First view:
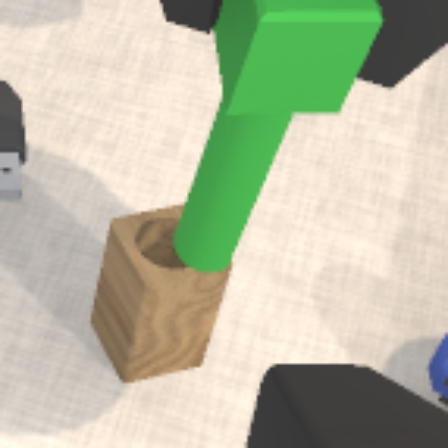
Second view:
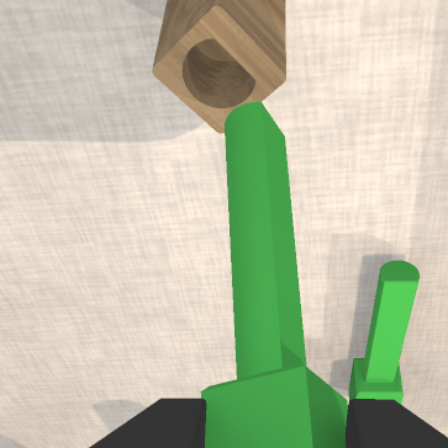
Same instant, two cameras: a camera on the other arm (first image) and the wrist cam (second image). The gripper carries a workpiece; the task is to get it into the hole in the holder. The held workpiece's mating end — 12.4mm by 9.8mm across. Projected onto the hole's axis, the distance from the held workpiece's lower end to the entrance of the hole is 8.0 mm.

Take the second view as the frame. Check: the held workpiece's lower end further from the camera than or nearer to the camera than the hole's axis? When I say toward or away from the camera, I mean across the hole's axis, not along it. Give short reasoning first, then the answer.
The second view: leading end at (256, 125), hole at (219, 74)
The first view: leading end at (205, 244), hole at (171, 242)
Let g be the gap along the axis, d the offset away from the second view's camera, and s the offset to the right in the second view
s ≈ 7.8 mm
In the second view it looks 7.7 mm out along the axis: 0.5 g + 0.86 d - 0.05 s = 7.7
In the first view it looks 1.2 mm out along the axis: 0.71 g - 0.68 d - 0.17 s = 1.2
Solving: g = 8.1 mm, d = 4.7 mm
=> Further

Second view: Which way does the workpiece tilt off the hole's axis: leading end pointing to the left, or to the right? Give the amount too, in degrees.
Left, 6 degrees

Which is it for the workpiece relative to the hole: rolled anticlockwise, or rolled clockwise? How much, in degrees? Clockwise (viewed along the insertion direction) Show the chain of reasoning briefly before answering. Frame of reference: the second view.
Across its leading end, its midline runs from (234, 134) to (279, 115)
Matched to the hole, that would run from (238, 138) to (275, 111)
So it's rolled about 16° clockwise
=> Clockwise, 16 degrees

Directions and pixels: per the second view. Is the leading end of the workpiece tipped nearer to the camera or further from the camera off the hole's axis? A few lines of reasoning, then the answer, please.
If it were straight, the workpiece would be seen about 34° from end-on
It's seen about 47° from end-on
Its tail end leans 47 - 34 = 13° further from the camera, so its leading end points nearer to the camera
=> Nearer
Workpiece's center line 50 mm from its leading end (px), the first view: (266, 89)
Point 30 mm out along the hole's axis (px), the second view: (209, 174)
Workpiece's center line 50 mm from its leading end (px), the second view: (274, 363)
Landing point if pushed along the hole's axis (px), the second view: (257, 101)
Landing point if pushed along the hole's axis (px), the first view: (197, 273)
